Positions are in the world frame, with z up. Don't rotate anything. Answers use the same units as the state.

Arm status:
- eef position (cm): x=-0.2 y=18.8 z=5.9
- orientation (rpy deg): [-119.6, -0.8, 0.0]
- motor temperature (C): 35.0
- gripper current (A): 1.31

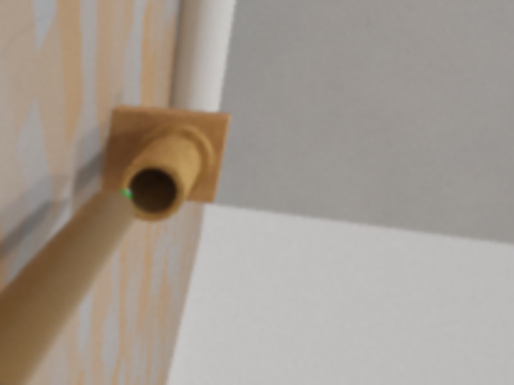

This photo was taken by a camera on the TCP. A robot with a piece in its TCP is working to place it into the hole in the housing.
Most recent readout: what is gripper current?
1.31 A
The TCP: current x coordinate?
-0.2
